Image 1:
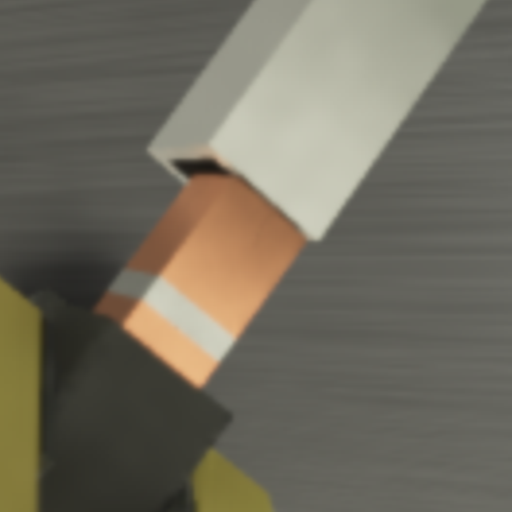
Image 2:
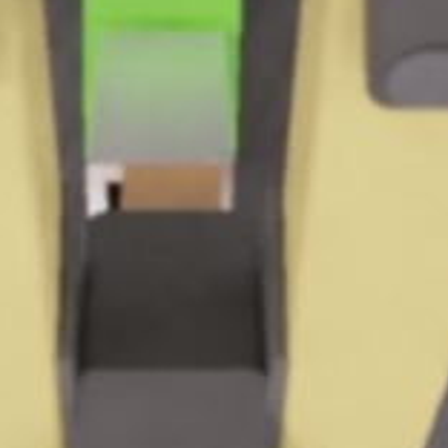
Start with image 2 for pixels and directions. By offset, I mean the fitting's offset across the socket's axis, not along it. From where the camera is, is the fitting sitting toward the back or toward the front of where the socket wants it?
front
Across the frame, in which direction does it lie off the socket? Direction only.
right
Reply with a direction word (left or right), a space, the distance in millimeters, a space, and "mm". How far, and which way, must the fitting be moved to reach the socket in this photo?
left 1.0 mm
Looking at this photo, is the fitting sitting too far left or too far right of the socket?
It's sitting too far right.
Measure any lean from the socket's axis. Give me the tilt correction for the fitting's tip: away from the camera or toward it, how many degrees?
Away from the camera, 3.2°
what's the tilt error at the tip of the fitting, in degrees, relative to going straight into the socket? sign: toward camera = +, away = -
+3.2°
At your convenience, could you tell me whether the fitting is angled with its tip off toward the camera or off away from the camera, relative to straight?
Toward
